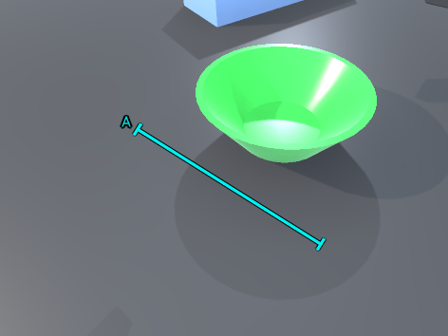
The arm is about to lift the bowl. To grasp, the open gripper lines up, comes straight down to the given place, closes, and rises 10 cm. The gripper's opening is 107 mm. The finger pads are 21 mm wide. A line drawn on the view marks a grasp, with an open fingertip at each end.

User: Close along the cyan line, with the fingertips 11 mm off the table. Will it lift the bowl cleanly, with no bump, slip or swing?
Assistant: No
